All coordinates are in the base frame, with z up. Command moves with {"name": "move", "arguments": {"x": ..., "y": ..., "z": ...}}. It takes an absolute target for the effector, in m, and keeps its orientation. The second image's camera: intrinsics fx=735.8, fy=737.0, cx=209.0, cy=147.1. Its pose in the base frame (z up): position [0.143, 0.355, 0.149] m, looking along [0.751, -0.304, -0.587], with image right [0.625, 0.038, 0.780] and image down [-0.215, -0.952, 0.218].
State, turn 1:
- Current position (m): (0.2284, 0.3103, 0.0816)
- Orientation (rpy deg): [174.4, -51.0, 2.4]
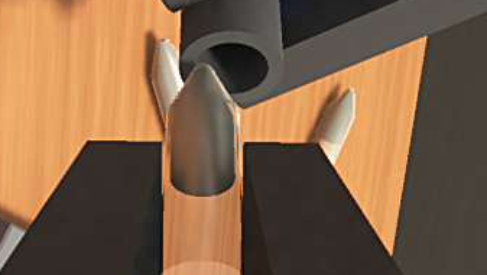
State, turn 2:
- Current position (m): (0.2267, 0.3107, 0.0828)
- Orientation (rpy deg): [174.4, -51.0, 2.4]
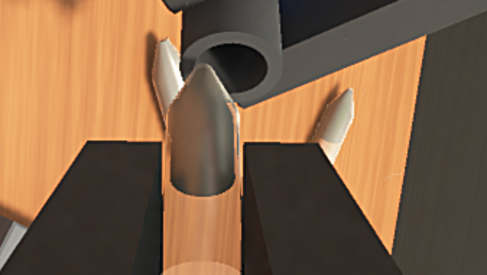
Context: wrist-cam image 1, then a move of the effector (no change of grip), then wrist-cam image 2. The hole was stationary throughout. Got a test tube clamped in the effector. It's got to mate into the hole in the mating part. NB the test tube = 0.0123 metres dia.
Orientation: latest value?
[174.4, -51.0, 2.4]
